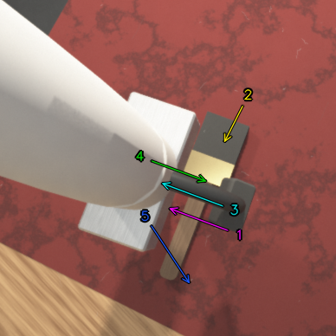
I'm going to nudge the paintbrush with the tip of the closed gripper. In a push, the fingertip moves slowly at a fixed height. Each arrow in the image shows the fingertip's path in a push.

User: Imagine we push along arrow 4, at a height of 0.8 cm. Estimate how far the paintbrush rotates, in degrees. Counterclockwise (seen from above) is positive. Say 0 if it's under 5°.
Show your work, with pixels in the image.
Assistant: The push goes from [151, 160] to [205, 180].
In the image, it goes mostly right.
The center of mass is at [205, 180].
The push's line passes through the center of mass.
Pushing right, through the center of mass, slides it with almost no turn.
Answer: 0
